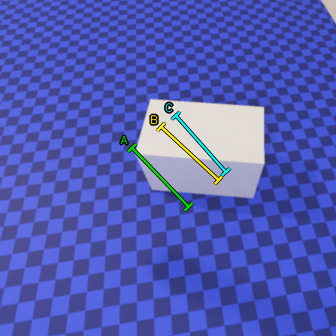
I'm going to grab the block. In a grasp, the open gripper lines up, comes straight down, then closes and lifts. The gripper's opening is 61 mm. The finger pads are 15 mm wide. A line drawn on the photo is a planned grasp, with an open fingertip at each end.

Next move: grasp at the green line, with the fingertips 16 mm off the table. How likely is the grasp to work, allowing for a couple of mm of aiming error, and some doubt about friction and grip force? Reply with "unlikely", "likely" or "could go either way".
unlikely
